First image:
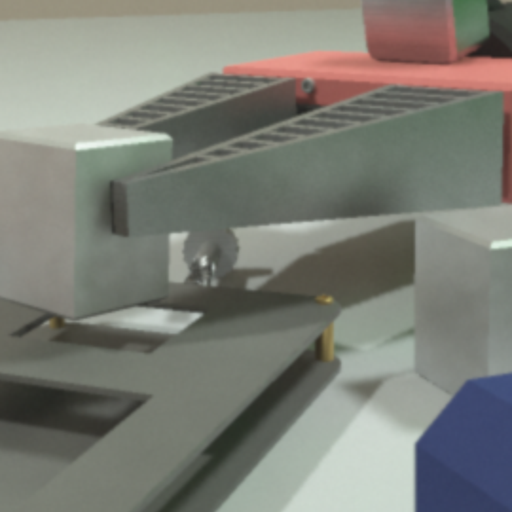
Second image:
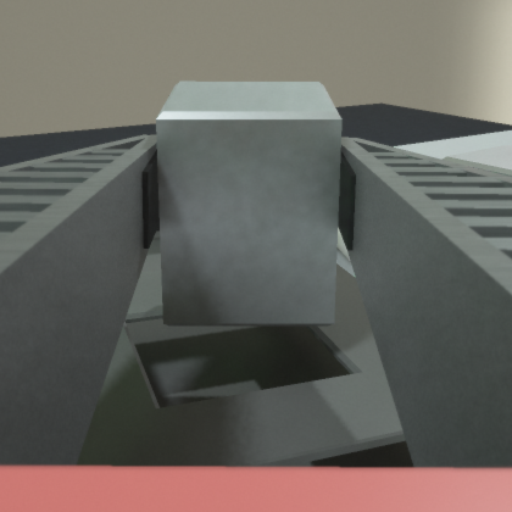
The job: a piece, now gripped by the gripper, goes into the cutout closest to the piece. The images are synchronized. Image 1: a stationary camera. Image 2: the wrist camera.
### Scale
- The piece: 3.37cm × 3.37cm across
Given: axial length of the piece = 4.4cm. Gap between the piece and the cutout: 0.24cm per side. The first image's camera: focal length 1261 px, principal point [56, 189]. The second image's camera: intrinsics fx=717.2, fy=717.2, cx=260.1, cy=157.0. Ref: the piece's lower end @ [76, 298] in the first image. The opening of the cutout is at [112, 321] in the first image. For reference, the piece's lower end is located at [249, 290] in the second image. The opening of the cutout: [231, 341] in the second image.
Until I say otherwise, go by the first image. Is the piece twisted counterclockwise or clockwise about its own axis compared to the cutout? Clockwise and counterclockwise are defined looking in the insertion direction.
clockwise

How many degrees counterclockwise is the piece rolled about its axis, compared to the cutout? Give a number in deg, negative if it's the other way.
-19.1

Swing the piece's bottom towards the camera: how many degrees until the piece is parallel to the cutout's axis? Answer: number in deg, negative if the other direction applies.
-2.3

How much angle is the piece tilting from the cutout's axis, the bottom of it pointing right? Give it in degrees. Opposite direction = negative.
-3.3
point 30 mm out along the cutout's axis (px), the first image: [107, 211]
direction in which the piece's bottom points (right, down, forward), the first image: [-0.01, 0.99, 0.16]
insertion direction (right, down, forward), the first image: [0.05, 0.98, 0.20]
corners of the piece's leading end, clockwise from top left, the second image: [184, 260], [314, 261], [327, 326], [170, 326]
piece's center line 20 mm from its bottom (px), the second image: [249, 204]
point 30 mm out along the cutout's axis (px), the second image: [232, 203]
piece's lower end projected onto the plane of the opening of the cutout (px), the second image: [248, 322]
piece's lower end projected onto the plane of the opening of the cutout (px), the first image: [78, 326]

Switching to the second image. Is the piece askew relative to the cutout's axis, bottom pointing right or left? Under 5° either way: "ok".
ok
